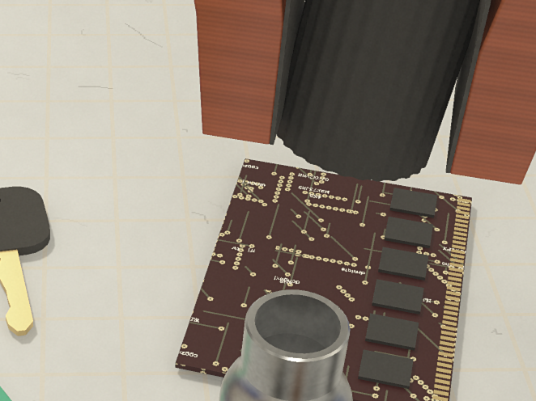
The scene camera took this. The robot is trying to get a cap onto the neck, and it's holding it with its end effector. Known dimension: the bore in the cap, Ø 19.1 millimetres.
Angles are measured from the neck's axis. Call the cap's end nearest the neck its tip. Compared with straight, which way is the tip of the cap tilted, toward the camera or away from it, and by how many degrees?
Toward the camera, 7°

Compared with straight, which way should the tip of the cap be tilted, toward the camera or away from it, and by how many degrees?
Away from the camera, 7°

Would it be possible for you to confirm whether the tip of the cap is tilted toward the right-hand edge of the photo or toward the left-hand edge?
It is tilted toward the left-hand edge.

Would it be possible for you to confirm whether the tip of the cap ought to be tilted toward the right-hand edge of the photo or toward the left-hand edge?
It ought to be tilted toward the right-hand edge.

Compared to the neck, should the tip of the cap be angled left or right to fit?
Right.

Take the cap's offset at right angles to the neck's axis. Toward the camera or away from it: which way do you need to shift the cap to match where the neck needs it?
Away

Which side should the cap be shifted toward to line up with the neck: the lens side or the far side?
the far side

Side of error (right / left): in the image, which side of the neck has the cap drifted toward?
Right

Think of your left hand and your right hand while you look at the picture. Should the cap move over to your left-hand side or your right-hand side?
It should move over to the left-hand side.

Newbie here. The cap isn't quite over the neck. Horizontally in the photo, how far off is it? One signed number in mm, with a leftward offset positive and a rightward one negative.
-4 mm
